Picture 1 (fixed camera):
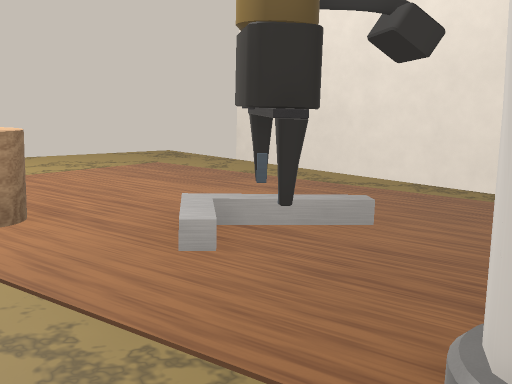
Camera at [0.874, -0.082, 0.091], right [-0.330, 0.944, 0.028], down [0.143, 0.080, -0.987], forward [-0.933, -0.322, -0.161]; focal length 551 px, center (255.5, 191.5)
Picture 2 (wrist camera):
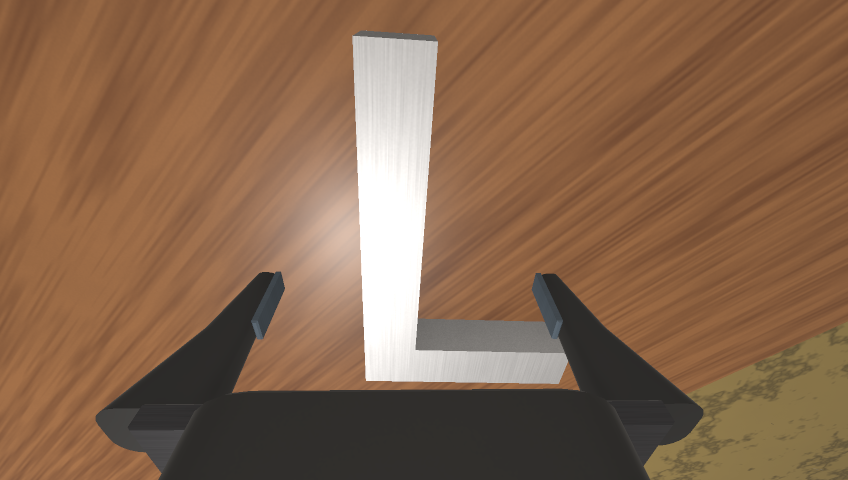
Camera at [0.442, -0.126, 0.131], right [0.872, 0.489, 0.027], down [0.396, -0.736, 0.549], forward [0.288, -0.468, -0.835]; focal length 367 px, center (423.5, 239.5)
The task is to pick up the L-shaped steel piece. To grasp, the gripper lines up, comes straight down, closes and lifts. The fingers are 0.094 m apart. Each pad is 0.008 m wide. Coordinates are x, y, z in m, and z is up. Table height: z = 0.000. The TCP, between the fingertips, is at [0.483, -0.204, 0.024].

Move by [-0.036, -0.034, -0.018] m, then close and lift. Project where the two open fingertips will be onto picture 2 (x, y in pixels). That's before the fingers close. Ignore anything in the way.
[187, 277] and [407, 278]

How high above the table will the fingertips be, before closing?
0.007 m

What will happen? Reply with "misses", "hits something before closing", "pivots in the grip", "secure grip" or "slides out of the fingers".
hits something before closing

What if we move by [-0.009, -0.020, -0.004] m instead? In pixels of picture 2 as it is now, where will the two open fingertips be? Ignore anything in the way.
[247, 299] and [481, 299]

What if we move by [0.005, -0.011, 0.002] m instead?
[284, 308] and [526, 308]

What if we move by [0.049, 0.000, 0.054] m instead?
[397, 462] and [713, 457]

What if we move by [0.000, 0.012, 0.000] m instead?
[293, 257] and [553, 258]
